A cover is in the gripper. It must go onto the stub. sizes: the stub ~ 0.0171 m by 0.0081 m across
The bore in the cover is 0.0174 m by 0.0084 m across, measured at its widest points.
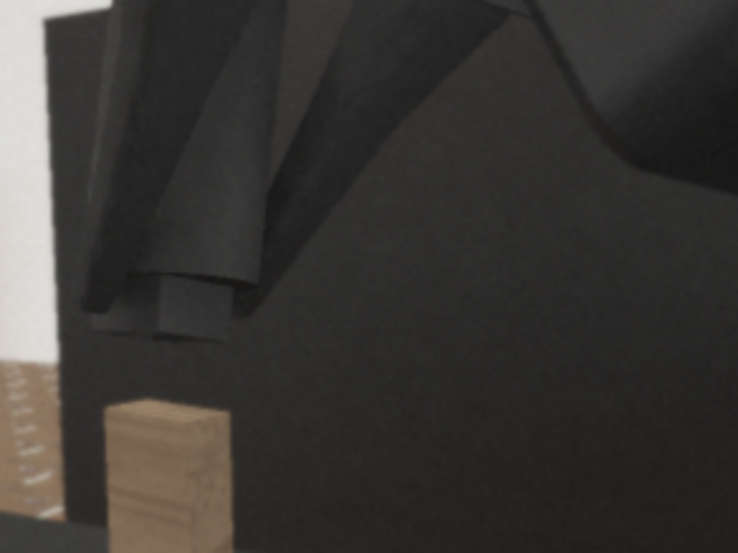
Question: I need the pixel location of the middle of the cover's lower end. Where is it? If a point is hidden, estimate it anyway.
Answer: (157, 337)

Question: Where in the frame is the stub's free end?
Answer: (165, 410)

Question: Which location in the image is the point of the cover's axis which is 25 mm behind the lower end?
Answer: (175, 175)

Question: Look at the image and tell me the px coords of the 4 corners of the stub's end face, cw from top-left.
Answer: (104, 407), (147, 400), (229, 412), (187, 421)

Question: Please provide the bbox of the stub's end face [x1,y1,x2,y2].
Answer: [104, 400, 229, 421]

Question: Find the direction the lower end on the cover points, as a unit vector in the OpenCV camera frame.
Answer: [-0.11, 0.99, -0.04]

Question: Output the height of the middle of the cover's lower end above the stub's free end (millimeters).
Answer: 9 mm

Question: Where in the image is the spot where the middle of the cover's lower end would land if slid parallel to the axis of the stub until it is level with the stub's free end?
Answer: (158, 396)

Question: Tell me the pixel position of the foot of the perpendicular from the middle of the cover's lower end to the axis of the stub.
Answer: (164, 346)

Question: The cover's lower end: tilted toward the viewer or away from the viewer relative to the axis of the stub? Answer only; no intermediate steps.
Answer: Toward

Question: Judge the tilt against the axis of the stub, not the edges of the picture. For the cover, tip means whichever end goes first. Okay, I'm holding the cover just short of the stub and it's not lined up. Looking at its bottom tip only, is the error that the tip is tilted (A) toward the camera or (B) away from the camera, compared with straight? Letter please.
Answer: A

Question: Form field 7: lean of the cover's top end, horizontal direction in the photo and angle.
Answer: Right, 8°

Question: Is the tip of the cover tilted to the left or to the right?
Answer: The tip is tilted to the left.

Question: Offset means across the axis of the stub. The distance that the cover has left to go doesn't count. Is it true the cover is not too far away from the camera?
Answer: No

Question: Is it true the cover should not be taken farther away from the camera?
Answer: Yes

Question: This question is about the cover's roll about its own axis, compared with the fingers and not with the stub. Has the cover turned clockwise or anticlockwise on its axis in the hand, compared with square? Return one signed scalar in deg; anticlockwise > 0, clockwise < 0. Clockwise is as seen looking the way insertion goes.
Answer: 0

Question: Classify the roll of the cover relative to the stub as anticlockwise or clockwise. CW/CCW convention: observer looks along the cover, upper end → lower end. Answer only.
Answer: Clockwise

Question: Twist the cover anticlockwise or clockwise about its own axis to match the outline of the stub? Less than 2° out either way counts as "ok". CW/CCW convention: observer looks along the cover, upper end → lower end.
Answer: Anticlockwise

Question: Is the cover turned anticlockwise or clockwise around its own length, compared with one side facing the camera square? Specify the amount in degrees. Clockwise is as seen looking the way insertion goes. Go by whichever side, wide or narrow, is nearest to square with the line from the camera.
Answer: Anticlockwise, 30°
